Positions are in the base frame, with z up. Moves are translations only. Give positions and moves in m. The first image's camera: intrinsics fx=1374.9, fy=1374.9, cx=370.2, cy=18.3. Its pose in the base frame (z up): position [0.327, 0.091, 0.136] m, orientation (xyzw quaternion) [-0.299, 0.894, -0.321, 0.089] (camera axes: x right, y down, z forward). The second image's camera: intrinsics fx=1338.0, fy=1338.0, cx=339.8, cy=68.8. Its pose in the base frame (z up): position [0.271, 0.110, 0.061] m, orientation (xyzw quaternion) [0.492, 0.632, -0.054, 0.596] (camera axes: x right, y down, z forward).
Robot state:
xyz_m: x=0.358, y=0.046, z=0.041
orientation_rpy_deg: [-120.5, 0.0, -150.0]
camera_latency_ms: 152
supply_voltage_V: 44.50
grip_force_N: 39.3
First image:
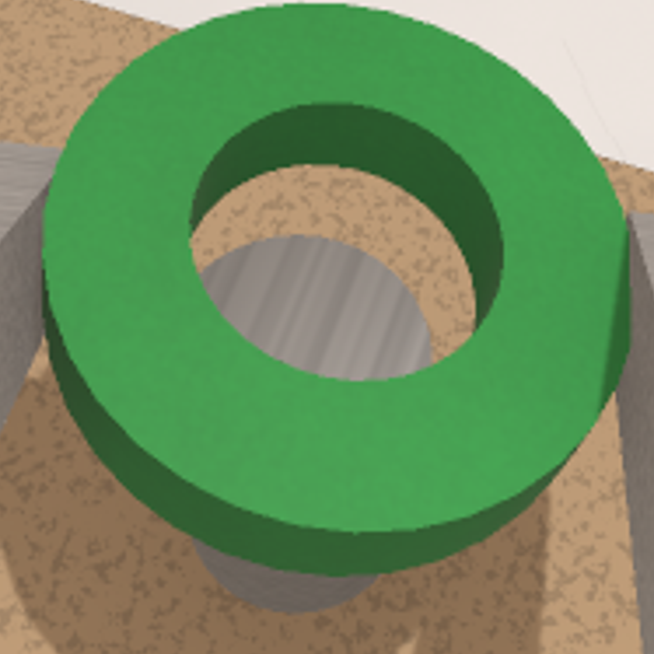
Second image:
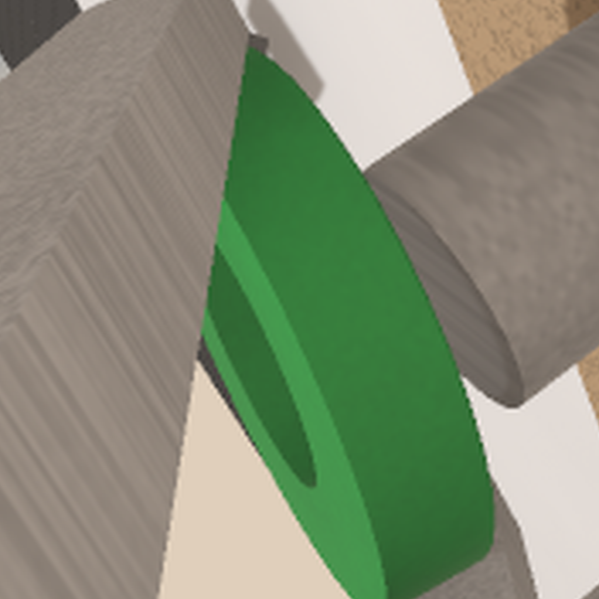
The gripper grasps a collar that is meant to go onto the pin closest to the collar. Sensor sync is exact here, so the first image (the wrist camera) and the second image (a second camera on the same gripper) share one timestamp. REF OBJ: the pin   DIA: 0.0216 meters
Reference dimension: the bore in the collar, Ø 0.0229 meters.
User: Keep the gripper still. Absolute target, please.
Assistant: x=0.358, y=0.046, z=0.041
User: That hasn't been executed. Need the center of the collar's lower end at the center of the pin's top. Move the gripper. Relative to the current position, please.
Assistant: x=0.000, y=0.004, z=-0.006
